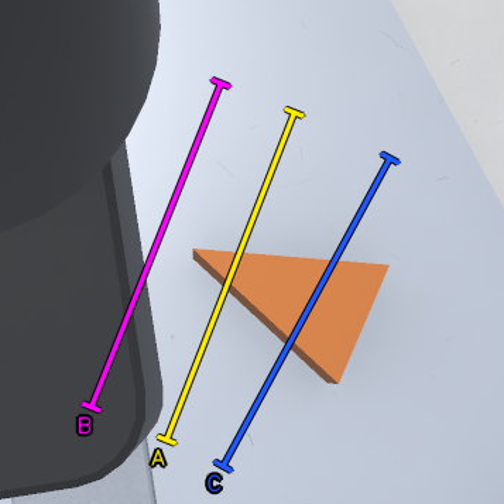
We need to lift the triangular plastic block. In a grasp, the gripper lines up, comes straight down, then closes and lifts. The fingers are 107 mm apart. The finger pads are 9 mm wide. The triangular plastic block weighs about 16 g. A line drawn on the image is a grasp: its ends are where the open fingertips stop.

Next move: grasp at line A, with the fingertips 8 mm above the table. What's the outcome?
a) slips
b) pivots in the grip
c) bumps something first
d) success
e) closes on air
d
